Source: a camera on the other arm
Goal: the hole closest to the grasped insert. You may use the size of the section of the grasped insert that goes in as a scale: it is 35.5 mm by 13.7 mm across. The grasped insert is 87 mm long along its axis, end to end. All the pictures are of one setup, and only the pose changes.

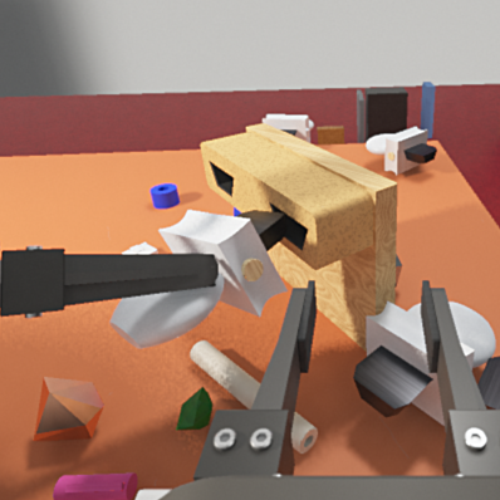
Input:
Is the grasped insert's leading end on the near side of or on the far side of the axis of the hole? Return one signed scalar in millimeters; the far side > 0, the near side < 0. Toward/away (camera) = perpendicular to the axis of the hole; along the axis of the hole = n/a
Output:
4.4

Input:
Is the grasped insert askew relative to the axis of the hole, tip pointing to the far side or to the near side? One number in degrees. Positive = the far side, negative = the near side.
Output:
4

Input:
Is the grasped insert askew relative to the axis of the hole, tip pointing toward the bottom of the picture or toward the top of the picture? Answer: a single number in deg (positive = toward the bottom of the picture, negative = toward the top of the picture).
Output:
-17

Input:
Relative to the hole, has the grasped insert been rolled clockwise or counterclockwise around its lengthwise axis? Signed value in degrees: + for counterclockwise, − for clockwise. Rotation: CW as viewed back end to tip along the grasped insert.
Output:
13

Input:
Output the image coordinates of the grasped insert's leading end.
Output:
[273, 219]

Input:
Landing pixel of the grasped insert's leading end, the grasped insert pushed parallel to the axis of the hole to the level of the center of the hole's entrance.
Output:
[281, 217]

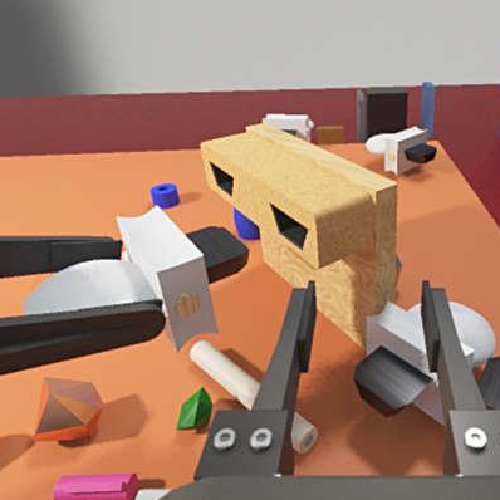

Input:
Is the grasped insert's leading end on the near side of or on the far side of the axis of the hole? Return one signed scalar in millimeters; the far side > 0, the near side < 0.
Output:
0.0

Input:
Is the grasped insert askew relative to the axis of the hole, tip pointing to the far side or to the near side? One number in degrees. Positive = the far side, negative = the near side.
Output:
0

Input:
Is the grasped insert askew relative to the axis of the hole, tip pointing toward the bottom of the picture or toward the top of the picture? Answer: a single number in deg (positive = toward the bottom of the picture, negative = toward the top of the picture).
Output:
0

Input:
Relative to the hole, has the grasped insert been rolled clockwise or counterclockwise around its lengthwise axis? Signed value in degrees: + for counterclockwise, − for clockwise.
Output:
0

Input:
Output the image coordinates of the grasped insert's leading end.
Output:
[238, 247]

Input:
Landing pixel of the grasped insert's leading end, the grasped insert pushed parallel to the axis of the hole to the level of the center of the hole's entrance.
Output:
[288, 228]

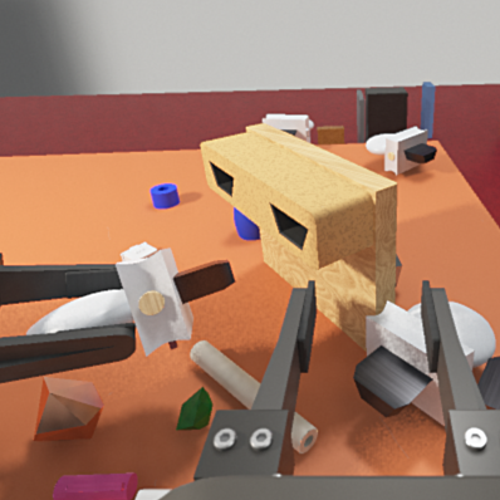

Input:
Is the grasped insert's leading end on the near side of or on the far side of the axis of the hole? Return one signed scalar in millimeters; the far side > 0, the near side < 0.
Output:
12.4

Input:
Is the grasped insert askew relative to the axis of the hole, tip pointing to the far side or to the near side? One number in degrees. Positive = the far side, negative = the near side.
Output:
-15

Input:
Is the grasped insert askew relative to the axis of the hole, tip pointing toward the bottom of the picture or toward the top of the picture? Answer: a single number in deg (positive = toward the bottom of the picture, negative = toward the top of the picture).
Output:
3

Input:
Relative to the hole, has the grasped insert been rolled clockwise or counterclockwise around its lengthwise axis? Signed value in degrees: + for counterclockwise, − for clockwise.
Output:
30

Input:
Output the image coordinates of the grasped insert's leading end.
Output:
[231, 270]

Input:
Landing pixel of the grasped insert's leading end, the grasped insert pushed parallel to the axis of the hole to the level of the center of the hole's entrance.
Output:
[286, 248]

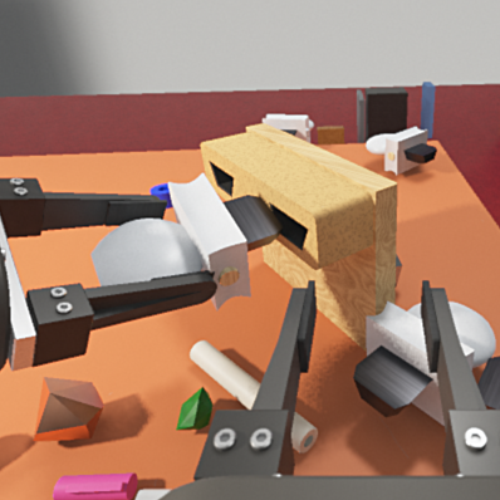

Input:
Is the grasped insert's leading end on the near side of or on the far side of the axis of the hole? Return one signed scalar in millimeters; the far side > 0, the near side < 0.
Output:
14.1

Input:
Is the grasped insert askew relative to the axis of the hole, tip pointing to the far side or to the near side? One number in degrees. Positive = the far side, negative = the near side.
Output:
-5

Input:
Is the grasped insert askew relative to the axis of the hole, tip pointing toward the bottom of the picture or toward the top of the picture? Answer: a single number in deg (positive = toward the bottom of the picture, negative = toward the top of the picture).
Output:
1

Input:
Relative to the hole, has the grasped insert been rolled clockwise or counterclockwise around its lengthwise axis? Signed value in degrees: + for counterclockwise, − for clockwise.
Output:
-15

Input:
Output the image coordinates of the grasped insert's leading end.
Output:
[272, 219]

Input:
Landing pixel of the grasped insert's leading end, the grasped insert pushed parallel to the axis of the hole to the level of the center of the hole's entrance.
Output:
[274, 218]

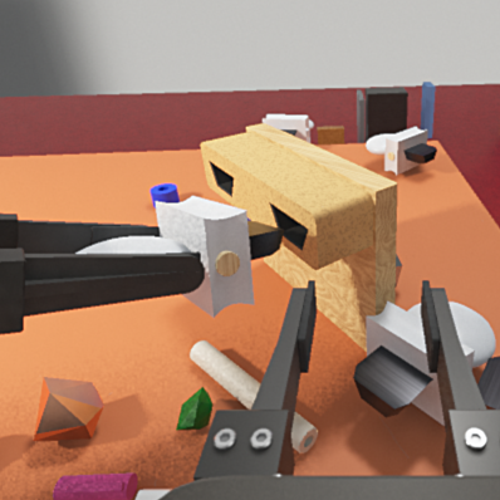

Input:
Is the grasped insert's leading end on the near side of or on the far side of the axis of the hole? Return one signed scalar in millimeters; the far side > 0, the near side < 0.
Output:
-6.0

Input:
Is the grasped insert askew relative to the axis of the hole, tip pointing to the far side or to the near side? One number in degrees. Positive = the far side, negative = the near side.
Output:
6

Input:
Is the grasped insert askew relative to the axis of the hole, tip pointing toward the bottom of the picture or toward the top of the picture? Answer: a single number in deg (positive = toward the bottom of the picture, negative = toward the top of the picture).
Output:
7

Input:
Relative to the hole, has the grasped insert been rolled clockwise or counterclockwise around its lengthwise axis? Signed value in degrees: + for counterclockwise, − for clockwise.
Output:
13

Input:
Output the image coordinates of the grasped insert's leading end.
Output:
[270, 235]

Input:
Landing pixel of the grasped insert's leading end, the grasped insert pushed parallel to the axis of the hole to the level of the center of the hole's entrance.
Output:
[293, 227]

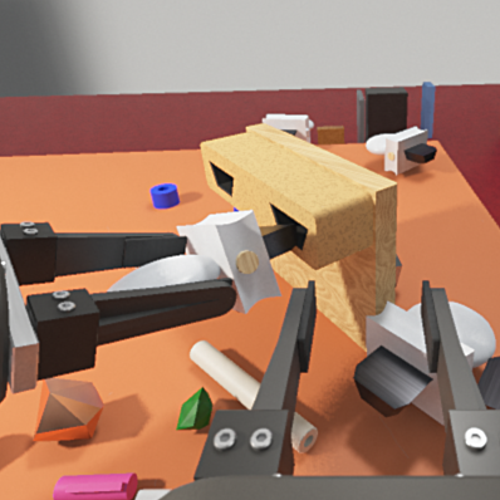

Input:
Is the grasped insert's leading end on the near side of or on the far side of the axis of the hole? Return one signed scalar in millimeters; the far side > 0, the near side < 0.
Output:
1.4

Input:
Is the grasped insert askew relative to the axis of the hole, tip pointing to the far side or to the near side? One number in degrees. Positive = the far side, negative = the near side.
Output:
2

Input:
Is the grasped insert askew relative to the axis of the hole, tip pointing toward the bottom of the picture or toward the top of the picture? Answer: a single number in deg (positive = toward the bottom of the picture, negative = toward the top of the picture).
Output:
-1

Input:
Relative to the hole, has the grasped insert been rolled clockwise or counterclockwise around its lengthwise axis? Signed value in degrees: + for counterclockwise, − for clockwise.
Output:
24

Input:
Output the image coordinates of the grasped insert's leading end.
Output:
[287, 234]

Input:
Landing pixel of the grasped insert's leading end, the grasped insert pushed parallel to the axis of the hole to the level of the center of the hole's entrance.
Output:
[289, 233]

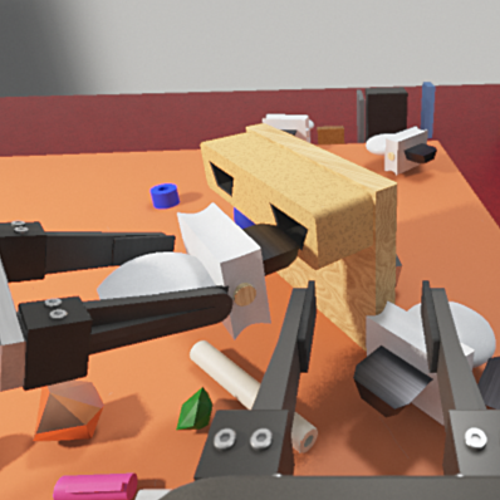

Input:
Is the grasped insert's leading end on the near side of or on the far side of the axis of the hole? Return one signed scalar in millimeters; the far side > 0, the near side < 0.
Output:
-1.6

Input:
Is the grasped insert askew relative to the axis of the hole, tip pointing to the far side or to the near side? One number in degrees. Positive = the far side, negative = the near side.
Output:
-2

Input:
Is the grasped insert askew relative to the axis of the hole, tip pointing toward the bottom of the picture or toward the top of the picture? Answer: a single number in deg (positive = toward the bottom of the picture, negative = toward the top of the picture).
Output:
1

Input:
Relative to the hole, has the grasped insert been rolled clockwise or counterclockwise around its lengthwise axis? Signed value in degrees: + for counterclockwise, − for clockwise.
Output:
1

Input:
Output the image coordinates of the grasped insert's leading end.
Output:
[287, 243]

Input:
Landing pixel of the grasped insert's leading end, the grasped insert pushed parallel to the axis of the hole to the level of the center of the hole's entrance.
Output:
[294, 240]

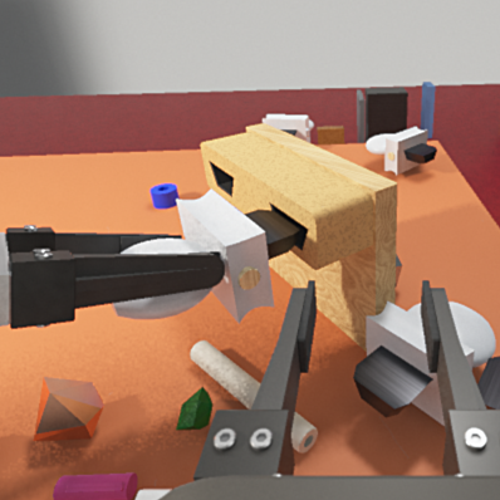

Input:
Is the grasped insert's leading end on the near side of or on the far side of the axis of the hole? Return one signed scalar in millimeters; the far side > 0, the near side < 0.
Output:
-0.2

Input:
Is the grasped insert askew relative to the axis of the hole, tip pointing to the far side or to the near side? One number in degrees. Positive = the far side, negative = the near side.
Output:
0

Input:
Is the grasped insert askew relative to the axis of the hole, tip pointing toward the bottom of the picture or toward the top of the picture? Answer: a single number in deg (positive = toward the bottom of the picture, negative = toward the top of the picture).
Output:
0

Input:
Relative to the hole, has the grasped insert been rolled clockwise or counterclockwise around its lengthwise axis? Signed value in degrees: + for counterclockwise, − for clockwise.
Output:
0

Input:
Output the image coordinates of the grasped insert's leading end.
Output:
[286, 228]

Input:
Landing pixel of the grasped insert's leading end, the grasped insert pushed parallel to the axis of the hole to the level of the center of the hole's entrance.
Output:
[288, 227]
